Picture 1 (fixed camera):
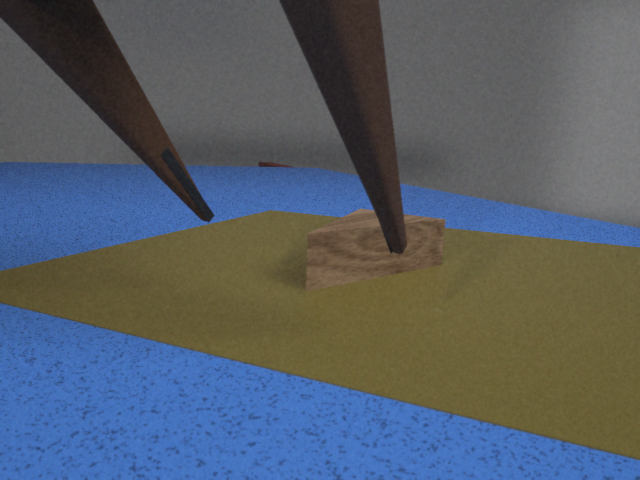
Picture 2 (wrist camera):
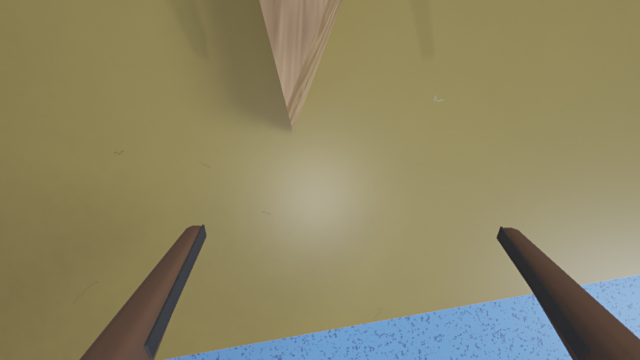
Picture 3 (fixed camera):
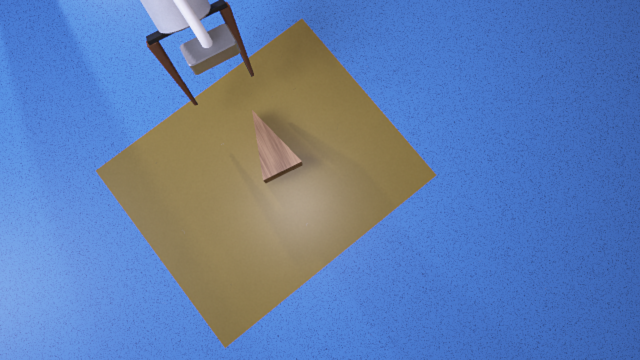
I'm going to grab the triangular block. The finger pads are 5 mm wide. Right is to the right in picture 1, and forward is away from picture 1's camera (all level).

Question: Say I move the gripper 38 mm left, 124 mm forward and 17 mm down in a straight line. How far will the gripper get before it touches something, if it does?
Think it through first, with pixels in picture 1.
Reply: Path of the gripper's tip: (291, 232) to (243, 221)
Height above the table: 40 mm to 22 mm
After 83 mm, a finger hits the triangular block at (323, 232).
Answer: About 83 mm
